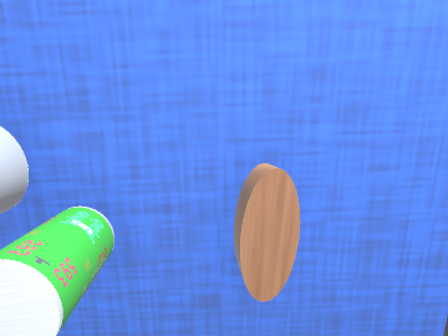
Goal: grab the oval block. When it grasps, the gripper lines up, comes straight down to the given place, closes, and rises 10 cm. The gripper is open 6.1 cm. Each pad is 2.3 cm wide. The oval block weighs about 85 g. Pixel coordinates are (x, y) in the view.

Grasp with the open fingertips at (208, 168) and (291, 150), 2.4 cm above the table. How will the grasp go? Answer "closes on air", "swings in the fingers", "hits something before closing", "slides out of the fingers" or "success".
slides out of the fingers
